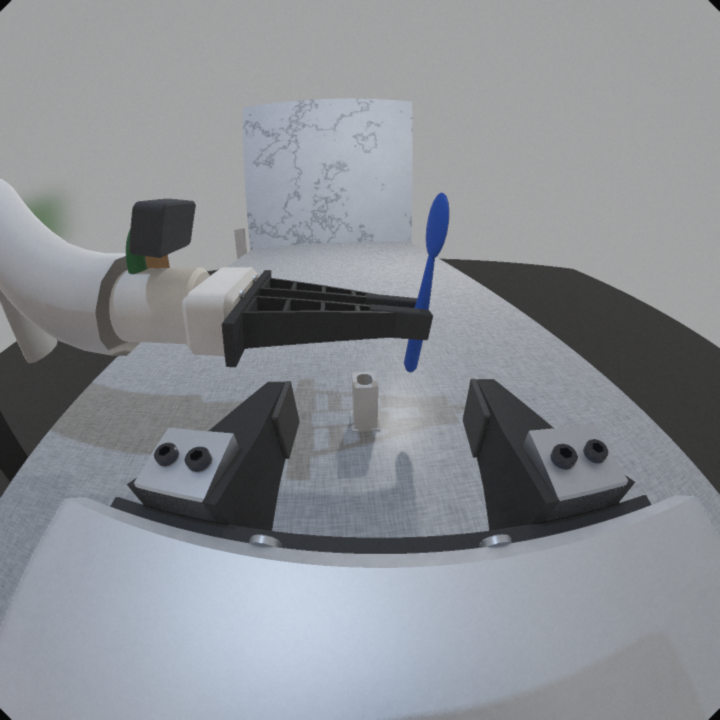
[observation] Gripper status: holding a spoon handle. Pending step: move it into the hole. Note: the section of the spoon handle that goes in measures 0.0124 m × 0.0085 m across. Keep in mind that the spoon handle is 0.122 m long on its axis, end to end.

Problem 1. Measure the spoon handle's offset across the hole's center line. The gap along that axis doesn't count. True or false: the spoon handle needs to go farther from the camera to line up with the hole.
False
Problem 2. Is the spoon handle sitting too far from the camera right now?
Yes
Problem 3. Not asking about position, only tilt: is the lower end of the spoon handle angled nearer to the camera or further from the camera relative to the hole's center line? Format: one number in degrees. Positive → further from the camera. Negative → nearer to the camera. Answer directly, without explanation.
-1
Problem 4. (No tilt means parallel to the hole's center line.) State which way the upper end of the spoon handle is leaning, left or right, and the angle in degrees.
Right, 7 degrees
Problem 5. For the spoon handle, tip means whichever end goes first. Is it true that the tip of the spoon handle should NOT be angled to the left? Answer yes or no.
yes
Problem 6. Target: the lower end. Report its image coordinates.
[409, 370]
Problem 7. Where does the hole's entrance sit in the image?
[364, 379]
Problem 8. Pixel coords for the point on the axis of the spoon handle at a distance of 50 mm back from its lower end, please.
[422, 303]
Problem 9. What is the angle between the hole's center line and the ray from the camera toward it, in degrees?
57 deg
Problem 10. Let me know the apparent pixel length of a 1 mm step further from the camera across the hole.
0.8
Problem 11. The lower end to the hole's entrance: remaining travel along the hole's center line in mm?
2 mm
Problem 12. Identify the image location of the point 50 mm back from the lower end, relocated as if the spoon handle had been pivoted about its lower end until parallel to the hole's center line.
[413, 303]
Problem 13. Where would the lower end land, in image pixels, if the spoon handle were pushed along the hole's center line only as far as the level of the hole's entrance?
[409, 371]
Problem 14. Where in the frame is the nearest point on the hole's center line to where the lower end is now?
[364, 377]
